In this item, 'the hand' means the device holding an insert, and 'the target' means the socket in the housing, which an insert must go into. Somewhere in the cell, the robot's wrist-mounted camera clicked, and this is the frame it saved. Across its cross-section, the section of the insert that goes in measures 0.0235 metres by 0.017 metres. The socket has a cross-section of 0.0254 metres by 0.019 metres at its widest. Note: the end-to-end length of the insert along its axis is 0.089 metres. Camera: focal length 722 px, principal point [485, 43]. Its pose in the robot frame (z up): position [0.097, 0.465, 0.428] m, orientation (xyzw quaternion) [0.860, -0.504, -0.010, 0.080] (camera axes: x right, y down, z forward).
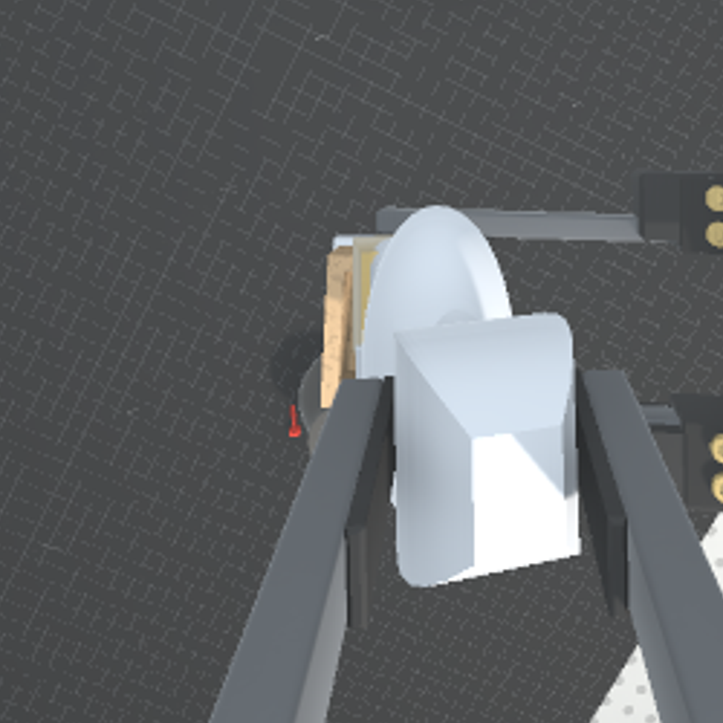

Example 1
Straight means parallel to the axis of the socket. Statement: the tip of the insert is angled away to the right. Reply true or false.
false

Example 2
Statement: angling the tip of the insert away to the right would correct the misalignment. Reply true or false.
true

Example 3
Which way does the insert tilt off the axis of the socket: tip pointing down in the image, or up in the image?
Up

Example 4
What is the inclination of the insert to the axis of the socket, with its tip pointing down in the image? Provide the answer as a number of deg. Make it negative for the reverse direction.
-3

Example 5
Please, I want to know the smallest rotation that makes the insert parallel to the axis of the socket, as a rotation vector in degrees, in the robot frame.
[-13, -3, 4]

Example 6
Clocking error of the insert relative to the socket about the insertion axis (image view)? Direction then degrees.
CCW 3 deg

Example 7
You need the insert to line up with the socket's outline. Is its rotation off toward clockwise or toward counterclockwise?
It's off toward counterclockwise.

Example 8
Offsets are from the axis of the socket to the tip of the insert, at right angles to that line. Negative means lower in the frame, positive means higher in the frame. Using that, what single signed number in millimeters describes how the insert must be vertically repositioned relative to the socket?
-10.2 mm

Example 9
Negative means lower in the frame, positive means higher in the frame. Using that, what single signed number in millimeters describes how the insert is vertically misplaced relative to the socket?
+10.2 mm

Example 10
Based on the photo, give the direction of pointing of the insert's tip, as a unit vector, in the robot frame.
[-0.30, 0.08, -0.95]

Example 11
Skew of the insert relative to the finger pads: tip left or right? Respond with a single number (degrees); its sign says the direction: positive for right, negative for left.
-15

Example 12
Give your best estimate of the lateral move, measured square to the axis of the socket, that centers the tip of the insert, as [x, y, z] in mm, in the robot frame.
[-9.5, -3.1, 2.9]

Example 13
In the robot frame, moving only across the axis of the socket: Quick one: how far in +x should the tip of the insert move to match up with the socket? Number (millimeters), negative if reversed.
-9.5

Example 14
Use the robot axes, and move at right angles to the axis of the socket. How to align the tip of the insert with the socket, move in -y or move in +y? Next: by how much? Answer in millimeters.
-y, 3.1 mm
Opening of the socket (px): [383, 331]
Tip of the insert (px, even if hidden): [390, 287]
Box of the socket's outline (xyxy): [338, 272, 427, 390]
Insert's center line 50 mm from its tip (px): [439, 365]
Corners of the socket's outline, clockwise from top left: [343, 272], [427, 273], [423, 390], [338, 390]

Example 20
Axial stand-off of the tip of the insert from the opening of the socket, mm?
Can't tell exactly when looking along the axis: probably 0 to 16 mm. A look from the side would help.
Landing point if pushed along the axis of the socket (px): [392, 284]
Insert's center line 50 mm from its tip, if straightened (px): [364, 351]
